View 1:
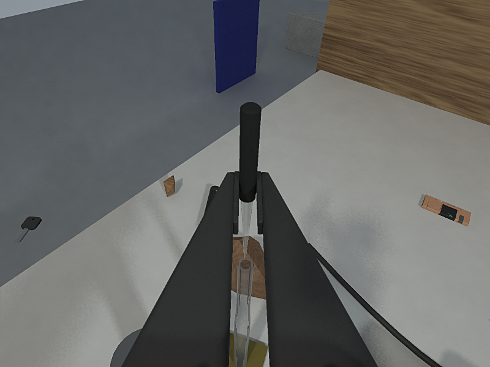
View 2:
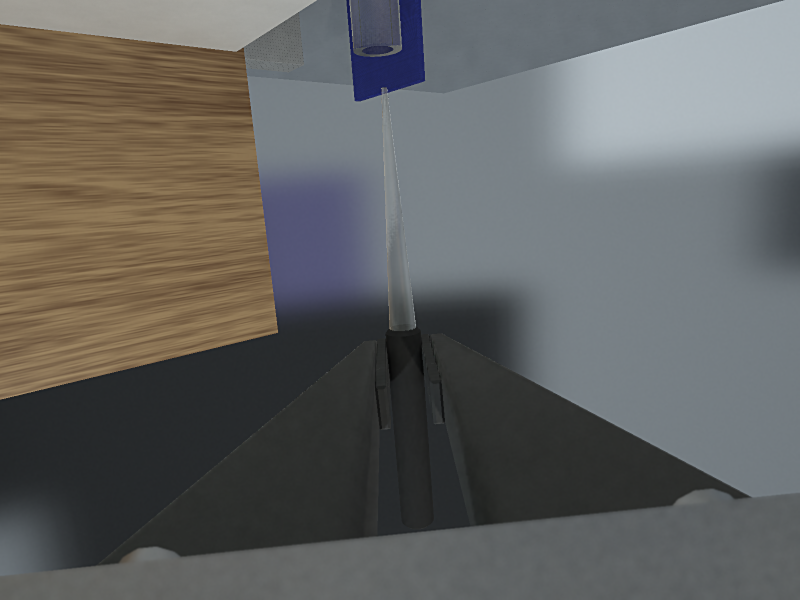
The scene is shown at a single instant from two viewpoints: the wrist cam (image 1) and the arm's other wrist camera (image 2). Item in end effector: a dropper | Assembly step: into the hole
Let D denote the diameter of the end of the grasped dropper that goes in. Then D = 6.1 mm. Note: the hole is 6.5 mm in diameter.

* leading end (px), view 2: (384, 87)
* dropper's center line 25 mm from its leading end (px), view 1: (245, 232)
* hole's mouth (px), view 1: (245, 264)
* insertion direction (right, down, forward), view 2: [-0.07, -0.98, -0.20]
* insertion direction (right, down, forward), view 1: [-0.03, 0.72, 0.70]
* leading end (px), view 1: (244, 257)
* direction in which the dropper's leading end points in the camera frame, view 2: [-0.08, -0.98, -0.20]
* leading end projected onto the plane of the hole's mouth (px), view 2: (381, 50)

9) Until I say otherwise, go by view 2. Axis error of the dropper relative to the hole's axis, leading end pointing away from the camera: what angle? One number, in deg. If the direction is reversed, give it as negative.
0.0
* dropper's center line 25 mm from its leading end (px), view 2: (393, 208)
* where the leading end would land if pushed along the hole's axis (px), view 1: (244, 264)

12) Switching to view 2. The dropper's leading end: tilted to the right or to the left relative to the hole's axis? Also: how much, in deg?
0.4 deg left
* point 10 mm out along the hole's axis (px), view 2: (381, 101)
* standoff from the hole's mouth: 0.74 cm
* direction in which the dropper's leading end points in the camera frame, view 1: [-0.02, 0.72, 0.70]

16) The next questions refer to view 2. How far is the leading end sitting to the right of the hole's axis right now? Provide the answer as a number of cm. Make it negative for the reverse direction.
+0.08

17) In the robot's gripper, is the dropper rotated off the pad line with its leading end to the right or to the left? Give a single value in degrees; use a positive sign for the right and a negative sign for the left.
+1.3
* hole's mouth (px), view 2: (377, 50)

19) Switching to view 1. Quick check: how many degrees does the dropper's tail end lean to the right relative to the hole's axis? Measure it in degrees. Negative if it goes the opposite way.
-0.4

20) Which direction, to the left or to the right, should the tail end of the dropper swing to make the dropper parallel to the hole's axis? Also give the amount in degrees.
0.4 deg right
